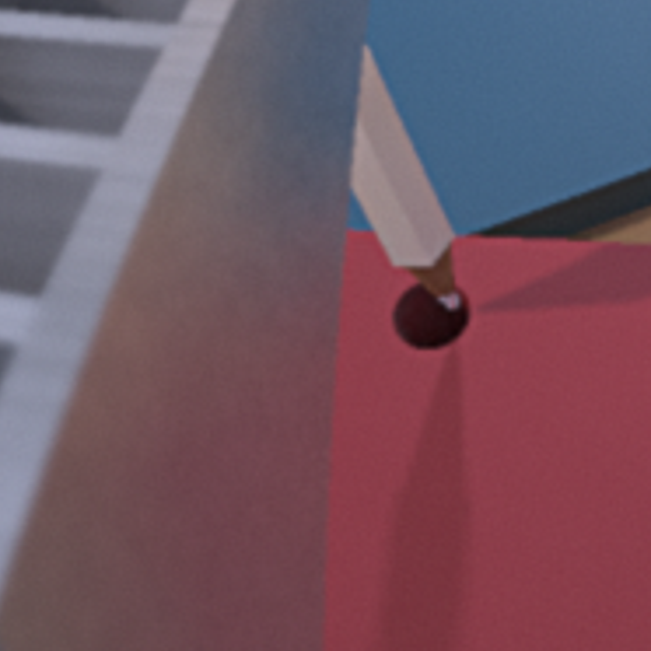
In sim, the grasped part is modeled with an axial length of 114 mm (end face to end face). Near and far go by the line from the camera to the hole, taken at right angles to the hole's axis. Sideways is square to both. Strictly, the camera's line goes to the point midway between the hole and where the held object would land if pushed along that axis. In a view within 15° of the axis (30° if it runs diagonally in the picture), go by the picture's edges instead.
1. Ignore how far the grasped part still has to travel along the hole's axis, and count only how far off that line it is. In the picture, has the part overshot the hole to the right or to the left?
It has overshot to the right.

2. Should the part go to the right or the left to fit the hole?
It should go to the left.

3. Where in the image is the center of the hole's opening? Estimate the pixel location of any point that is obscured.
(431, 314)

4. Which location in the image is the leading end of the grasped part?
(453, 304)

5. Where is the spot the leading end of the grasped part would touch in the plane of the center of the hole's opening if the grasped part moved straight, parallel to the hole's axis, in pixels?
(458, 314)

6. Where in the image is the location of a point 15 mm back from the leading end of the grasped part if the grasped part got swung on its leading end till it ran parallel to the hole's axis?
(414, 228)
